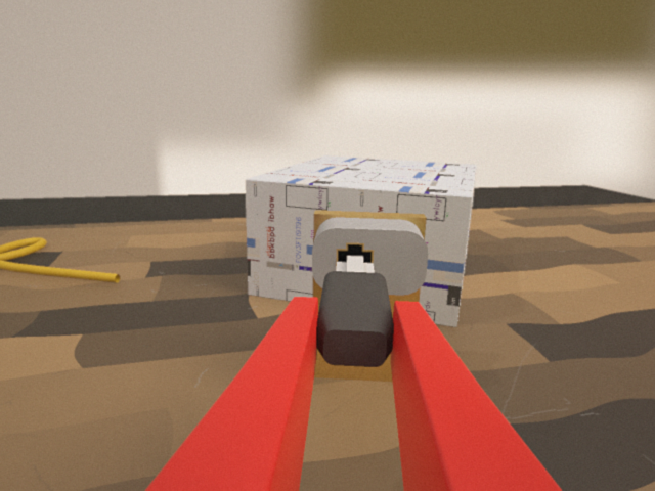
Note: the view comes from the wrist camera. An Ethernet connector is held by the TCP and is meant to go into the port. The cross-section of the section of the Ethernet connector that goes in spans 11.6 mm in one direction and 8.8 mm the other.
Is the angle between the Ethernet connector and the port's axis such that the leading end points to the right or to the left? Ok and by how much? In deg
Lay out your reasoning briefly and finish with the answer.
Leading end at (354, 272)
30 mm back along its center line: (354, 311)
If it were straight, that would be at (354, 311)
The difference has a component of 0.4 px to the right
At about 3.82 px/mm, that's 0.4 / 3.82 = 0.1 mm
Its rear end leans asin(0.1 / 30) = 0° that way
=> 0 degrees
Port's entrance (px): (354, 260)
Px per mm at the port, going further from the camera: 2.7
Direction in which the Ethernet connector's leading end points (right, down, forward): [0.05, -0.29, 0.96]
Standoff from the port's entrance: 12.2 mm
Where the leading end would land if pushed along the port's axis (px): (354, 260)
